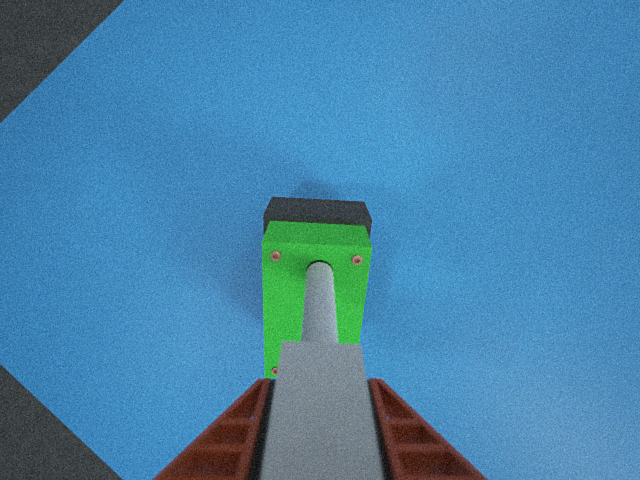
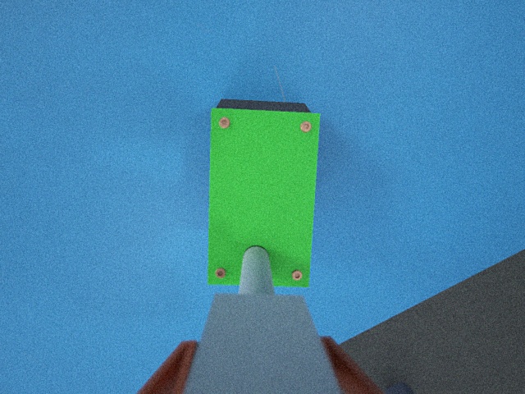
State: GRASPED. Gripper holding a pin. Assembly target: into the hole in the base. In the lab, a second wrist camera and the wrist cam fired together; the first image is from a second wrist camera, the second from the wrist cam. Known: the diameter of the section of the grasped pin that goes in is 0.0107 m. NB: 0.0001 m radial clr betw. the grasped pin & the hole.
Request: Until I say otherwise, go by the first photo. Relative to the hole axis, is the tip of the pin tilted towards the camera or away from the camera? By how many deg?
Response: 0°
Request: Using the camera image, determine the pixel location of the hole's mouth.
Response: (319, 271)
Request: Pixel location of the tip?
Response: (319, 273)
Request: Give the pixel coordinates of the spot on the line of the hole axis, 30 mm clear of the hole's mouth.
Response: (319, 320)
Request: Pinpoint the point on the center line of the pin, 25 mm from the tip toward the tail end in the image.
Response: (319, 313)
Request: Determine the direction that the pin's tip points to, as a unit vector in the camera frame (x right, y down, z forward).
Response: [0.00, -0.41, 0.91]
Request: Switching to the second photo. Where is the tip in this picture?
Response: (255, 259)
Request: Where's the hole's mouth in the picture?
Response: (256, 258)
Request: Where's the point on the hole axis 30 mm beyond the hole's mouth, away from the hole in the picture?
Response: (256, 292)
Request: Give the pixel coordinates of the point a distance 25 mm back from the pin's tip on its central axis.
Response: (256, 286)
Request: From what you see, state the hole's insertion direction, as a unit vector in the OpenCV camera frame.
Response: [-0.03, -0.11, 0.99]
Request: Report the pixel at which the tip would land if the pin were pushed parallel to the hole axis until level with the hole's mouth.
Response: (255, 257)
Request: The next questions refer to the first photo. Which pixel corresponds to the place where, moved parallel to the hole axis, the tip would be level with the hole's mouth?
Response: (319, 272)
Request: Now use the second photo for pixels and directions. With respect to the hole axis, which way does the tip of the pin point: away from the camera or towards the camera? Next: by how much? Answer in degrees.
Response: 0°
